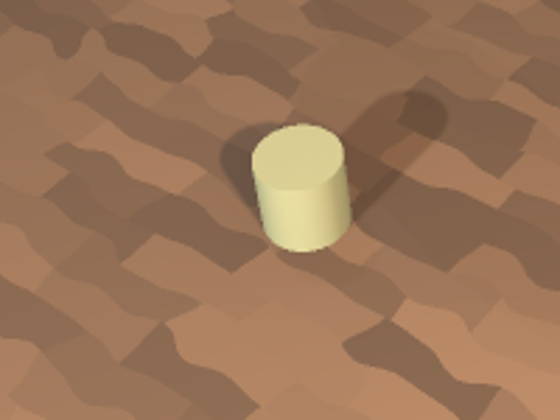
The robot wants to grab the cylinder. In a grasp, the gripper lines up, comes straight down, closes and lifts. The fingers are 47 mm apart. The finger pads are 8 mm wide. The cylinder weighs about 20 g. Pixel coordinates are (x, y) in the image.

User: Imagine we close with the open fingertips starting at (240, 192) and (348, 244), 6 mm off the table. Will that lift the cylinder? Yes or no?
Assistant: Yes
